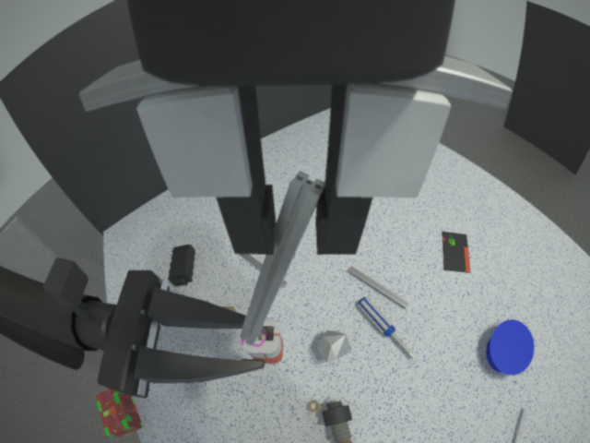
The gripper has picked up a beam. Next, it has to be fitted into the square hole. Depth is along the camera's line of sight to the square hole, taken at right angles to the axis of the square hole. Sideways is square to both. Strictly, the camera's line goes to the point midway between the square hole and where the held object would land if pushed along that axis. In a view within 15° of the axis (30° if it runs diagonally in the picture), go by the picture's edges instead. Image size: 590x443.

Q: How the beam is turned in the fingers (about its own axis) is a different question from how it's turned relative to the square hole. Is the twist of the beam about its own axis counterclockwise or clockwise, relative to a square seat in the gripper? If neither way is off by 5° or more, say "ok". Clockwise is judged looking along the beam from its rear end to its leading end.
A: clockwise
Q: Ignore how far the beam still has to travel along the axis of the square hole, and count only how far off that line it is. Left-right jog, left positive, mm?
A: -9.9 mm
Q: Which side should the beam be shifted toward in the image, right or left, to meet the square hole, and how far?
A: Right, 9.9 mm
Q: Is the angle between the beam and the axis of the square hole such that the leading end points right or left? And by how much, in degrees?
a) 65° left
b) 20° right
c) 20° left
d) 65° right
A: c
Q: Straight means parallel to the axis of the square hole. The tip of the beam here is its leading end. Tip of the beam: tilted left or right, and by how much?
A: Left by 20°
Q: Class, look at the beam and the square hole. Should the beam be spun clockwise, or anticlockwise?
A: anticlockwise
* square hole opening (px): [265, 333]
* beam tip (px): [249, 334]
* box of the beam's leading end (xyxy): [239, 325, 259, 344]
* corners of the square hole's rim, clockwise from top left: [258, 325], [274, 326], [273, 341], [257, 340]
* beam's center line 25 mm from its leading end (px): [256, 317]
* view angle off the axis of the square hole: 17°
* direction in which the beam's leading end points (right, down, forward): [-0.29, 0.74, 0.61]
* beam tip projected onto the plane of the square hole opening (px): [251, 337]
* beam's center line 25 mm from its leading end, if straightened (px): [242, 322]
